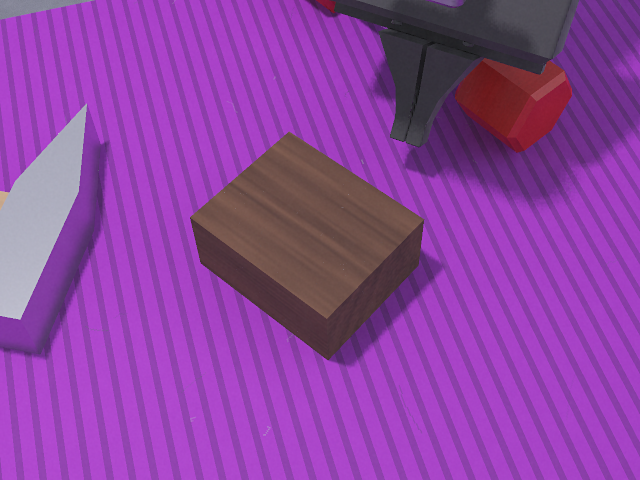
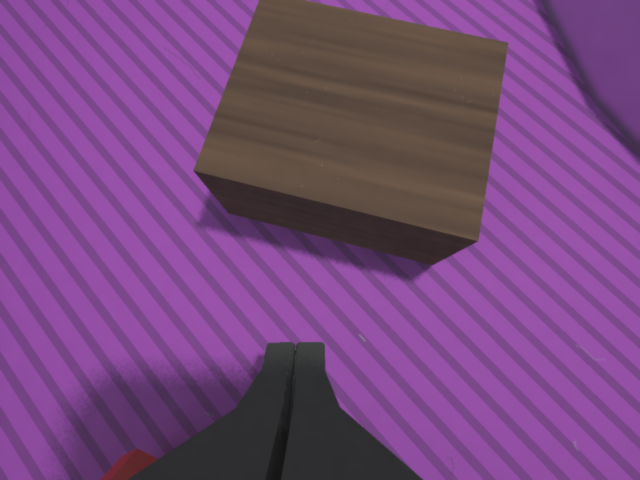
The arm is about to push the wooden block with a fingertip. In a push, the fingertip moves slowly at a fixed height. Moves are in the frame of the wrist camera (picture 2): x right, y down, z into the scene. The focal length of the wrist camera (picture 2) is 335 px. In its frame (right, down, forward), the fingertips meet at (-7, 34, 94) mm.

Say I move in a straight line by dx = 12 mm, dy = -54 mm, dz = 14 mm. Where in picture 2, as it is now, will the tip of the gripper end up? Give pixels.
(337, 180)

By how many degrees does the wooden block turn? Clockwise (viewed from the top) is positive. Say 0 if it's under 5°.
0

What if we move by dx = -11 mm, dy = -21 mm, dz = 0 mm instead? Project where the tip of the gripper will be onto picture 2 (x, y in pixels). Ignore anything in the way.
(256, 287)

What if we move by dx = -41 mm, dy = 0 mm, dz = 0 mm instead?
(152, 361)
